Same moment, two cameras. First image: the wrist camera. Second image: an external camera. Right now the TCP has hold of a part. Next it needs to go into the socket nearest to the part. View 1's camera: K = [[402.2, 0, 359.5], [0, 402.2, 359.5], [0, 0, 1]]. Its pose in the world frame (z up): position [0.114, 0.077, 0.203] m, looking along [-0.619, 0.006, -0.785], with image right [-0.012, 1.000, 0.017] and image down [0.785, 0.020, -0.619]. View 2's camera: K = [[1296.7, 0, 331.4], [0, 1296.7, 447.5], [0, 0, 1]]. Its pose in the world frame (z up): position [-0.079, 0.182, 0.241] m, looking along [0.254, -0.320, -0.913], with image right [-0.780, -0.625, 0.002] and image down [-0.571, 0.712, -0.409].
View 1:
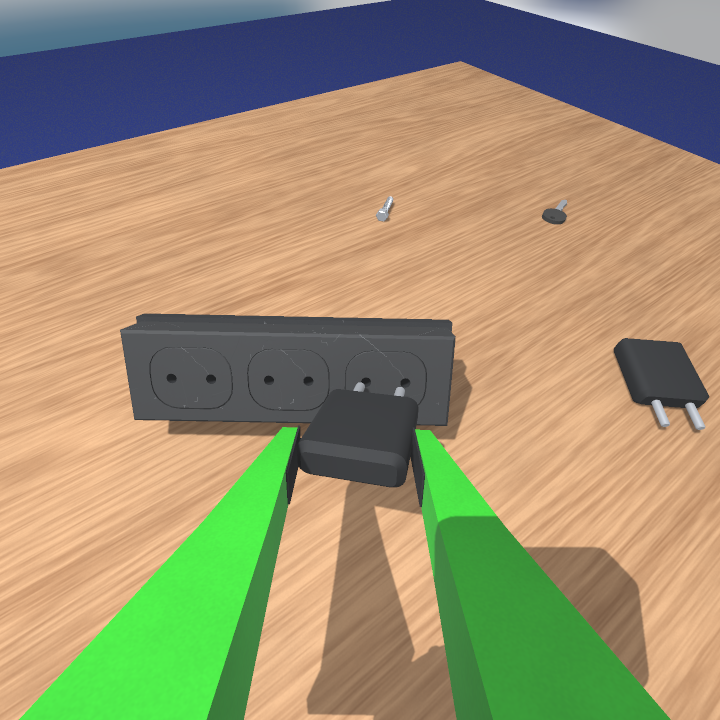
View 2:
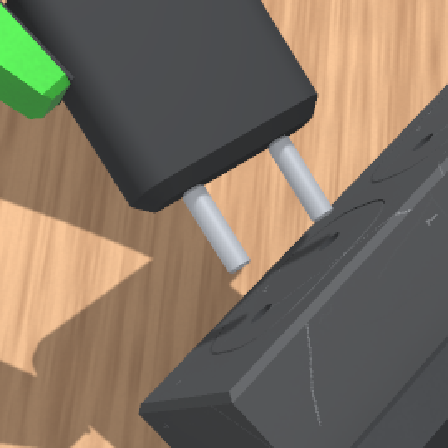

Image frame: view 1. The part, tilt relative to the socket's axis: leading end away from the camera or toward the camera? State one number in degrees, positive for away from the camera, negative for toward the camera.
-4

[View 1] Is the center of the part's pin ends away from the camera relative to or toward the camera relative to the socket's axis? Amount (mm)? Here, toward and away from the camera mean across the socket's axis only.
0 mm

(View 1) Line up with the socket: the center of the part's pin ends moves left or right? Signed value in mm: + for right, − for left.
3

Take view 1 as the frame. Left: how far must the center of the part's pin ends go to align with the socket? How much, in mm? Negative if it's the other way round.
-3

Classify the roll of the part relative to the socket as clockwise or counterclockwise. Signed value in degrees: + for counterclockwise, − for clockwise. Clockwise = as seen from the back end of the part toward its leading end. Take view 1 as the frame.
0

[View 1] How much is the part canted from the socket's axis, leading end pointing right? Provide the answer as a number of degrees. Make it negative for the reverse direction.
14

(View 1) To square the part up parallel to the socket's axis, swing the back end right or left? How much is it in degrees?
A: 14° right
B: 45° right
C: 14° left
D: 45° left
A
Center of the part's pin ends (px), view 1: [380, 388]
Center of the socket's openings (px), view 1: [385, 382]
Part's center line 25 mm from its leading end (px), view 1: [369, 415]
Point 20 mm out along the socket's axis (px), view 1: [388, 398]
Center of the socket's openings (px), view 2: [295, 276]
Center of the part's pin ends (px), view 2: [283, 242]
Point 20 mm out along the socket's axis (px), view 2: [220, 190]
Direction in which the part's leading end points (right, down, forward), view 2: [0.53, 0.84, 0.13]
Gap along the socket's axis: 6 mm
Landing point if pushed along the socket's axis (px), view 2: [304, 266]
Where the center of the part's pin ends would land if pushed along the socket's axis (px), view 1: [379, 383]
